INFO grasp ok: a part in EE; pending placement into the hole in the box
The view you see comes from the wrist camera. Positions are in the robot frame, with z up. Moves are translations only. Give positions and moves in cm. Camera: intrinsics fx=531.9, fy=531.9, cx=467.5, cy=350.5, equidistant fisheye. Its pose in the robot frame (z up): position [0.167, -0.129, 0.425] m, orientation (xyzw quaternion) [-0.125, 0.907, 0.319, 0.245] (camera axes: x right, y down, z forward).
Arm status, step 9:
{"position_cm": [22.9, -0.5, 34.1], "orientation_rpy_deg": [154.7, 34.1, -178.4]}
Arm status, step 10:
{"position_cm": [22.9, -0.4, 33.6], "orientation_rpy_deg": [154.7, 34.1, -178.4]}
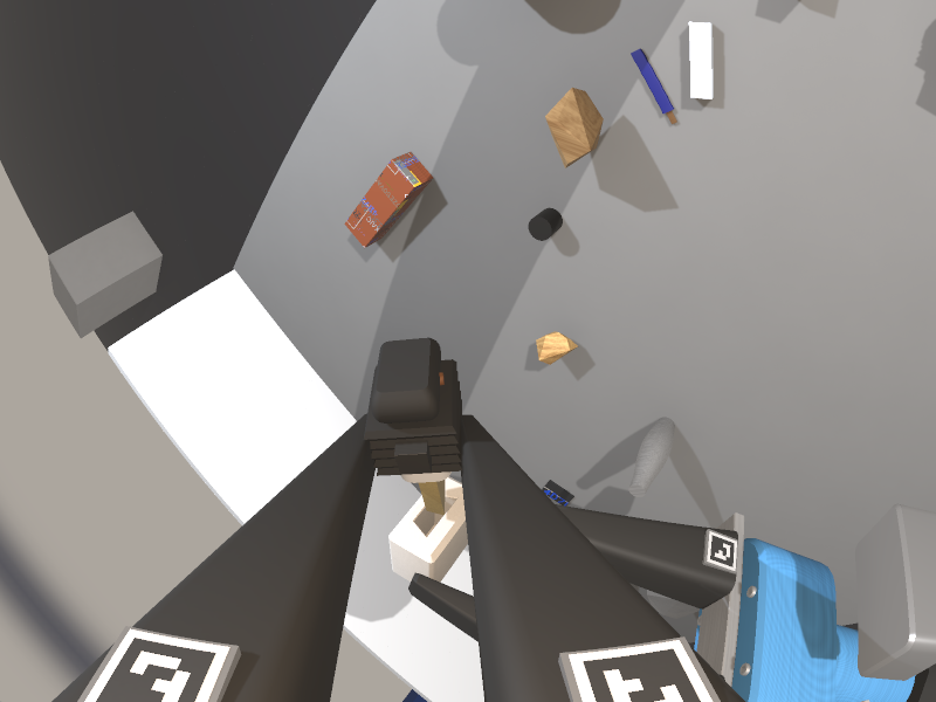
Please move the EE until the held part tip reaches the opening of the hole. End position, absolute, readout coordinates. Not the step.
[22.8, 0.1, 33.9]
